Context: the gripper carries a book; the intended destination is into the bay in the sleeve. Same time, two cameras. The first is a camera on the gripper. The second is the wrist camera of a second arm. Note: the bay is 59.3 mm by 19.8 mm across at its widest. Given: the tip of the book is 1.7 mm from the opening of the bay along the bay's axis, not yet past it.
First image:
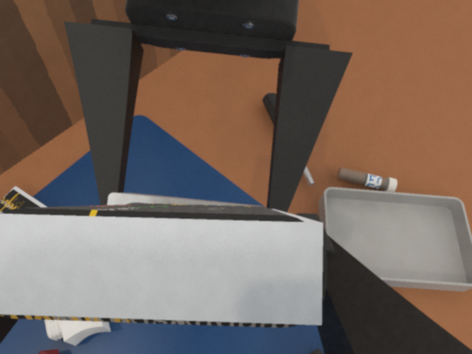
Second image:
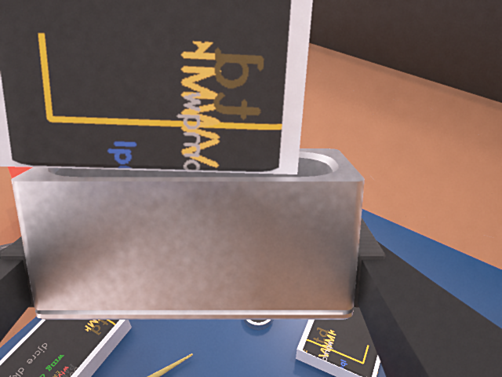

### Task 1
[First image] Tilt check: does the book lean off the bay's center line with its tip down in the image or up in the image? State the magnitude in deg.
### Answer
1° down
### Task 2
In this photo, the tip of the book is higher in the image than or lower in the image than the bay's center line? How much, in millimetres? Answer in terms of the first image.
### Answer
3.2 mm higher
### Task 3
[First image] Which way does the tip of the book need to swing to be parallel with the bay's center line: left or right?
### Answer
Left
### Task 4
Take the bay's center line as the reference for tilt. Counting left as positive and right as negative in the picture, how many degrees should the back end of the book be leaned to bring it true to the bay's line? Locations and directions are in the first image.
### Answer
-3°
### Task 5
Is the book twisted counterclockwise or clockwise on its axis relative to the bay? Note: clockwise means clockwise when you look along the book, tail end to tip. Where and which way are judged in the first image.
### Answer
Counterclockwise
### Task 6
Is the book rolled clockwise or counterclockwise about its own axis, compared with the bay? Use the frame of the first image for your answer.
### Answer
Counterclockwise
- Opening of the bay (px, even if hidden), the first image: (186, 234)
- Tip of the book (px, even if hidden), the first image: (206, 226)
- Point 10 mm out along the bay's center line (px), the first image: (184, 236)
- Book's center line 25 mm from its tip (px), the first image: (200, 231)
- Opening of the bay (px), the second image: (196, 162)
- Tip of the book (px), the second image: (155, 159)
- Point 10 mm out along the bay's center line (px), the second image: (194, 116)
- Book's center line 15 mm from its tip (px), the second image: (153, 86)
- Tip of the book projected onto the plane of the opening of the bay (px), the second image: (155, 167)
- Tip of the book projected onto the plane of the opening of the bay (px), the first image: (207, 226)
